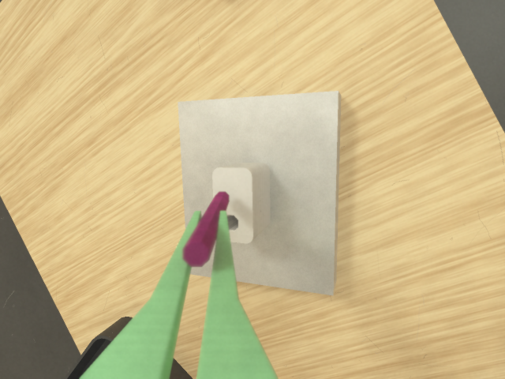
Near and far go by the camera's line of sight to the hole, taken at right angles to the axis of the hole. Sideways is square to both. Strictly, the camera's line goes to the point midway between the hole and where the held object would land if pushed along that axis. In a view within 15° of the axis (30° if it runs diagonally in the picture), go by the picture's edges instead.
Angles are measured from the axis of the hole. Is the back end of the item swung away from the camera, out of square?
No
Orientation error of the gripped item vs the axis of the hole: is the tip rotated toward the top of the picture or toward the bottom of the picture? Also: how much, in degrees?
Up, 10°
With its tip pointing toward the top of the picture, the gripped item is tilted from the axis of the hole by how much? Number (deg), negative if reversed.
10
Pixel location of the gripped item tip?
[222, 198]
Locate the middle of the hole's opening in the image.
[231, 223]
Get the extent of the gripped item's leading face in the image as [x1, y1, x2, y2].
[215, 191, 229, 205]
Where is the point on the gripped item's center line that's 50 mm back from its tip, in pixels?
[208, 227]
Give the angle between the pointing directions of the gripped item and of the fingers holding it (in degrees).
24°
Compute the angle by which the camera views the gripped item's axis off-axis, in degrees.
13°
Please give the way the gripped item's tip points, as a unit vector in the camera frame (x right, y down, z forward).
[0.00, -0.18, 0.98]
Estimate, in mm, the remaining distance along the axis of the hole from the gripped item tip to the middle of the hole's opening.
8.3 mm
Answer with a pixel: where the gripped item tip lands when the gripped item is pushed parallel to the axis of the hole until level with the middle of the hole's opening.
[229, 195]
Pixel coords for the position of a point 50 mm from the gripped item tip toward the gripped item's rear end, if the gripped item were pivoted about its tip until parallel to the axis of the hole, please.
[162, 224]
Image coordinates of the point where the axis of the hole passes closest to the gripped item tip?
[224, 227]
